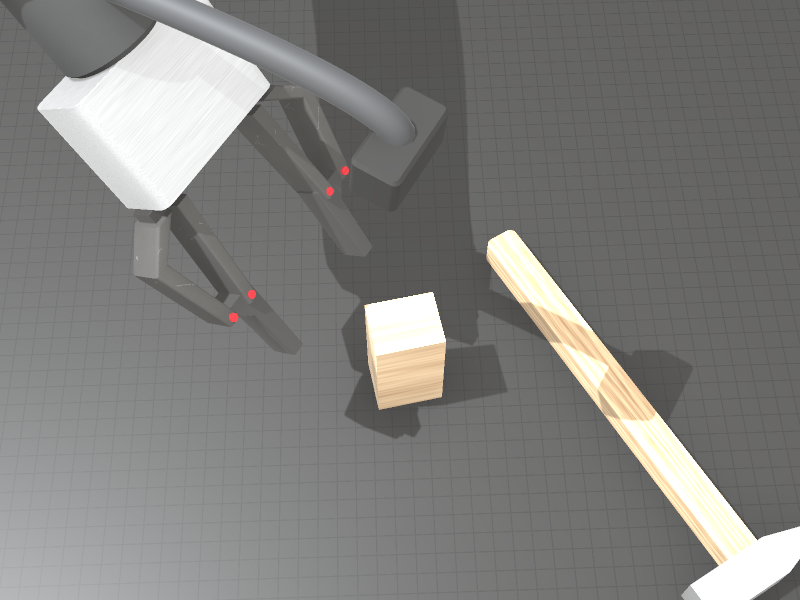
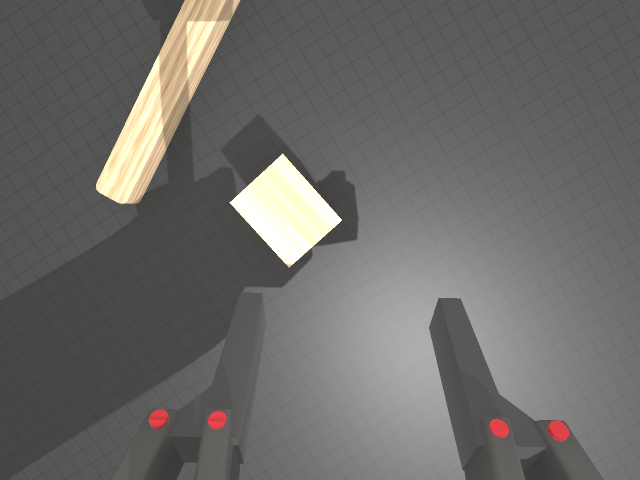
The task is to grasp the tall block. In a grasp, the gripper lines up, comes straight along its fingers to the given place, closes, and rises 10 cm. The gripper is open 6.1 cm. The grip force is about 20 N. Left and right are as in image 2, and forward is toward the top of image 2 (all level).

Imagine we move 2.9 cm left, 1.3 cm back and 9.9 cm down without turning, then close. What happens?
The fingers miss it, and close on air.

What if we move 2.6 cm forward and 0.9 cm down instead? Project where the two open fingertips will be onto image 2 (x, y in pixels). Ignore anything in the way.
(266, 234) and (429, 238)

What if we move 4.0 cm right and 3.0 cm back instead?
(374, 387) and (540, 392)

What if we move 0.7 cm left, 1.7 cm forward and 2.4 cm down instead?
(254, 253) and (400, 257)

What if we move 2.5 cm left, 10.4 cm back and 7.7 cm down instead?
(244, 444) and (348, 447)
